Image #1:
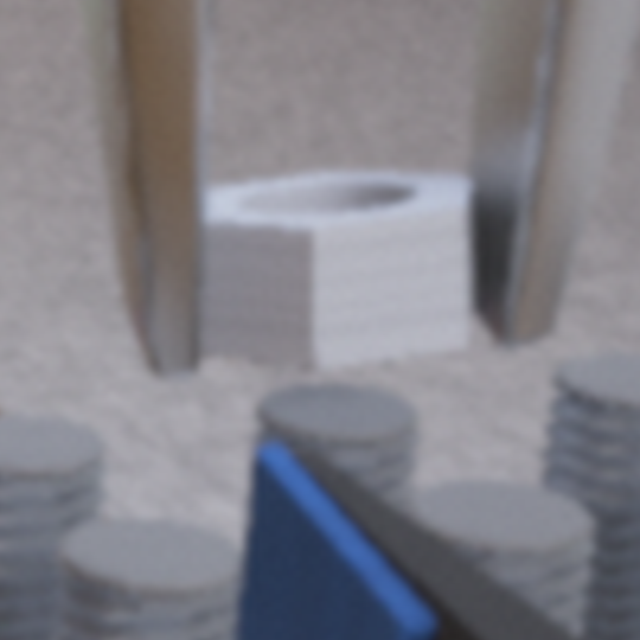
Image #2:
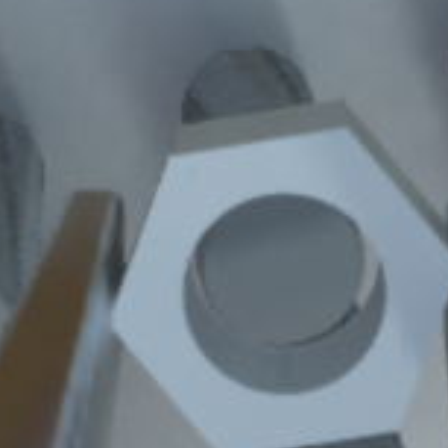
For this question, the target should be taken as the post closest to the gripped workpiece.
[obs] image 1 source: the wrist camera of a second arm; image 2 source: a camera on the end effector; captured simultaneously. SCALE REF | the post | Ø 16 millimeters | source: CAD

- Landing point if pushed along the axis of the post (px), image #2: (279, 229)
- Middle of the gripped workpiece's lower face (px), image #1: (330, 335)

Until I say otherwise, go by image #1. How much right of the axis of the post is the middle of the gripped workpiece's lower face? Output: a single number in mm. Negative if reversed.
-1

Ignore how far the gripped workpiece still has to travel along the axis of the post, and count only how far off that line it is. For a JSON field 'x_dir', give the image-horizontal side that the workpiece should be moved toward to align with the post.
right
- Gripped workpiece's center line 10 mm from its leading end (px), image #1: (328, 234)

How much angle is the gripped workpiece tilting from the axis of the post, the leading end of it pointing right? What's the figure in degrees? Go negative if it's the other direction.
+6

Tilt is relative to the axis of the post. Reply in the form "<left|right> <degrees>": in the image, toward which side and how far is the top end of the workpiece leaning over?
left 6
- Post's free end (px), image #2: (282, 266)
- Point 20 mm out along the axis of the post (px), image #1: (356, 206)
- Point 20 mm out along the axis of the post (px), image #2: (301, 351)

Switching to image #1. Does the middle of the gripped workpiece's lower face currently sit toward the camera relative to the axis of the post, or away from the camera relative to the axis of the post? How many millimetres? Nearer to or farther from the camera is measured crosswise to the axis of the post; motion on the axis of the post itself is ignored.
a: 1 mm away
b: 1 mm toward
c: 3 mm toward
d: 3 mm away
d
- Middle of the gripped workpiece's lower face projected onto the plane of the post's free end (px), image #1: (325, 394)
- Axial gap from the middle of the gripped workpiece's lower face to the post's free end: 6 mm
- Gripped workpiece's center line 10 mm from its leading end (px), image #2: (284, 282)

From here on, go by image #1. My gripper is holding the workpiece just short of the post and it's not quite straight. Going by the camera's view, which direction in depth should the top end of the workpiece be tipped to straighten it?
Toward the camera
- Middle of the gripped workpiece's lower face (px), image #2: (284, 252)
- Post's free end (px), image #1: (338, 406)
